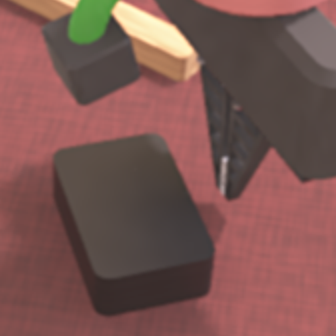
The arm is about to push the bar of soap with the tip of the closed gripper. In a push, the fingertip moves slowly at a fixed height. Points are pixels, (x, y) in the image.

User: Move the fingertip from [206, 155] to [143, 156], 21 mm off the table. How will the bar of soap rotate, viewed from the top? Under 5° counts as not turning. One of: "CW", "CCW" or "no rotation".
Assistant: CCW
